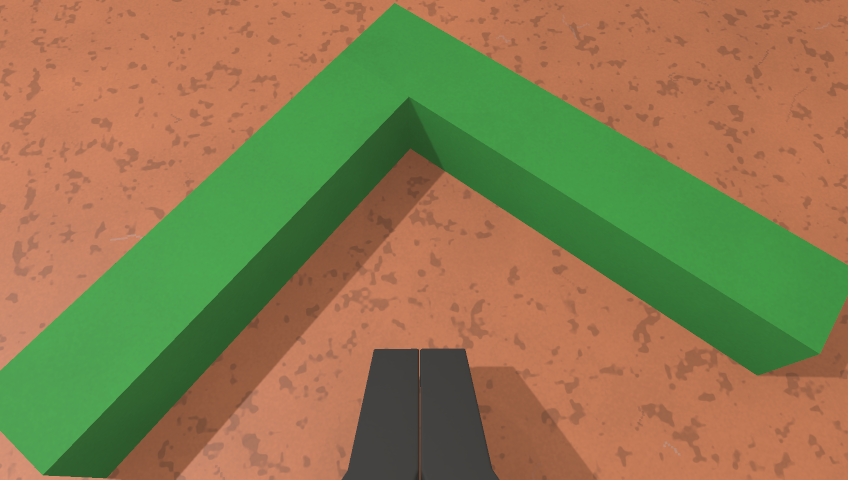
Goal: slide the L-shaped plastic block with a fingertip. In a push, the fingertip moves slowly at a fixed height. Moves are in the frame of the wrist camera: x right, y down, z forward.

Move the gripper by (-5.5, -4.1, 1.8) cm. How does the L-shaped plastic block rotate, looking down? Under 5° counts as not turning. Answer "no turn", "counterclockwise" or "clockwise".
clockwise

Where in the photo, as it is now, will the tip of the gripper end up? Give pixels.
(191, 192)

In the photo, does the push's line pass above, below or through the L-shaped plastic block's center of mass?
Below it
